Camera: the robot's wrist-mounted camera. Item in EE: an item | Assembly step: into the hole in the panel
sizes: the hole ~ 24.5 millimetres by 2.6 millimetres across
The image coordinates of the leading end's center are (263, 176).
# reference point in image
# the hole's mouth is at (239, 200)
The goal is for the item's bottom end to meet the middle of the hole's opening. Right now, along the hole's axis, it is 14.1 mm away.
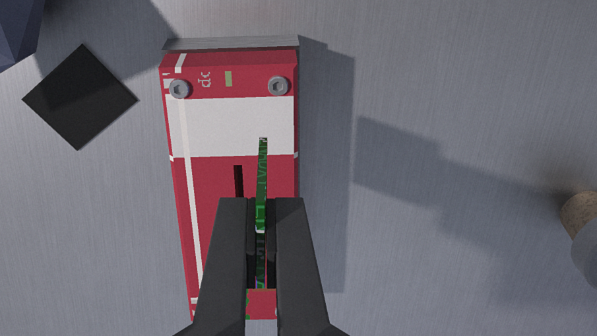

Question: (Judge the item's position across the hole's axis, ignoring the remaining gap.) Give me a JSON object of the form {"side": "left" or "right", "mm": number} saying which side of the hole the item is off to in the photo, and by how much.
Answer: {"side": "right", "mm": 6.4}
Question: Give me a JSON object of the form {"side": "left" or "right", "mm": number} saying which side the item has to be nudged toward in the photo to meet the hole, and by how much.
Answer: {"side": "left", "mm": 6.4}
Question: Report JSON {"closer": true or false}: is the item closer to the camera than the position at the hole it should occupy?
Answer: {"closer": true}
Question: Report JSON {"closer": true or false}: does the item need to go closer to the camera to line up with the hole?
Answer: {"closer": false}
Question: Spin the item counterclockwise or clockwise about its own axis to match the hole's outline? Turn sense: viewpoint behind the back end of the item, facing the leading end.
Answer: counterclockwise
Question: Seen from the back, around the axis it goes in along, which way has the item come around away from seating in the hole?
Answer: Clockwise
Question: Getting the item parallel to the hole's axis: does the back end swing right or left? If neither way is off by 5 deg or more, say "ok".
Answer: ok
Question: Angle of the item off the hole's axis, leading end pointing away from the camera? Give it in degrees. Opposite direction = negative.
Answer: 0
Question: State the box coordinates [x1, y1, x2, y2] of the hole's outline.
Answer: [233, 164, 246, 232]
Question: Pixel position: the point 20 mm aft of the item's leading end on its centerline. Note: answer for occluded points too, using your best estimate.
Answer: (261, 217)
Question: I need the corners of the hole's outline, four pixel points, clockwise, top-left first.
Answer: (233, 165), (242, 164), (246, 232), (237, 232)
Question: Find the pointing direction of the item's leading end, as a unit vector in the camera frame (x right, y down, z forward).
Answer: [0.02, -0.48, 0.88]
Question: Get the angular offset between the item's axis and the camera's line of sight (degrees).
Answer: 29
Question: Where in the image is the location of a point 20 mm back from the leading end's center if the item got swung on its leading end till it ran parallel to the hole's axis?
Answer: (262, 217)
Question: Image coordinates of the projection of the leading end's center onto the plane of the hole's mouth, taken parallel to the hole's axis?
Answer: (263, 153)
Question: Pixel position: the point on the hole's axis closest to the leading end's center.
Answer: (237, 225)
